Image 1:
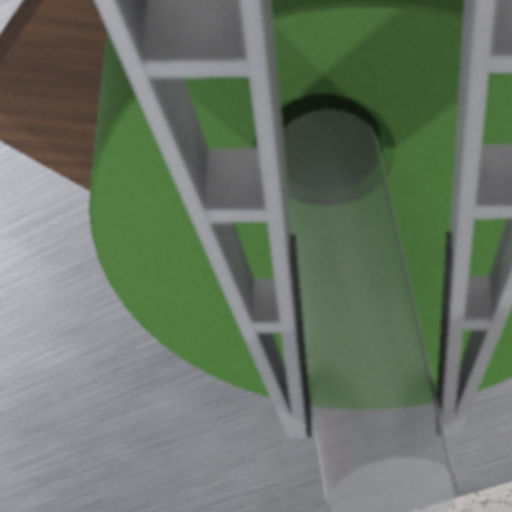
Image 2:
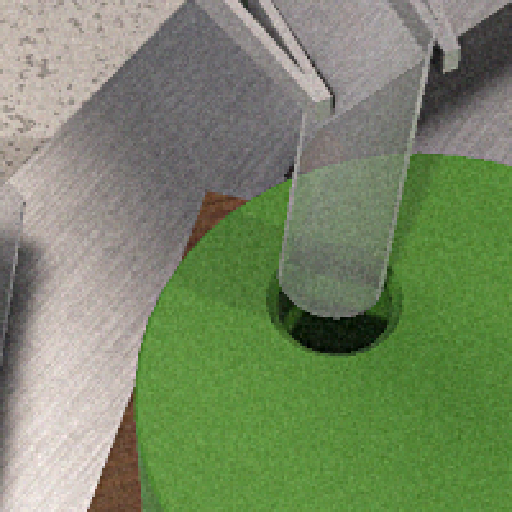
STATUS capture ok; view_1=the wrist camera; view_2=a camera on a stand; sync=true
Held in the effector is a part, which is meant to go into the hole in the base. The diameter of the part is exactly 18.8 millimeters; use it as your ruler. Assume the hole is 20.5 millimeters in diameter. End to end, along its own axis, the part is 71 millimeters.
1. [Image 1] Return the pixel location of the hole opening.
x=324, y=152
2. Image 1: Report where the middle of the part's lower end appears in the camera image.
x=323, y=154
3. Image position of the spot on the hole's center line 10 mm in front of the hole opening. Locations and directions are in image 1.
x=324, y=196
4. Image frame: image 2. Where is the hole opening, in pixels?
x=335, y=299
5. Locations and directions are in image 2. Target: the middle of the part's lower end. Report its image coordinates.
x=330, y=281
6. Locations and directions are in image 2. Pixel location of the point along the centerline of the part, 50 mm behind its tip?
x=368, y=74
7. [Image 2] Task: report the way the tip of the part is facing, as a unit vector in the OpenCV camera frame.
[-0.13, 0.74, 0.65]
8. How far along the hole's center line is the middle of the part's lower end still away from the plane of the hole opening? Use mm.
2.8 mm
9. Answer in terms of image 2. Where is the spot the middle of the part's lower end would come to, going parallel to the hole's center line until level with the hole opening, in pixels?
x=329, y=290
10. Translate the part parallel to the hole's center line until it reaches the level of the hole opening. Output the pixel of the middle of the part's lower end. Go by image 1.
x=323, y=142
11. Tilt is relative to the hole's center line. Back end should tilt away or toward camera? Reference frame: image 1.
away
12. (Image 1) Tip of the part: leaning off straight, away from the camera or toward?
Away
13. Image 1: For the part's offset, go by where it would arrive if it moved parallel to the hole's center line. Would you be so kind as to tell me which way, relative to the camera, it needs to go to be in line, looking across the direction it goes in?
Away from the camera
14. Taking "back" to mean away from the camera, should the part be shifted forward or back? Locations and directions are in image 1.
back
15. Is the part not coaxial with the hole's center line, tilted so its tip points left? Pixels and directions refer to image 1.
yes
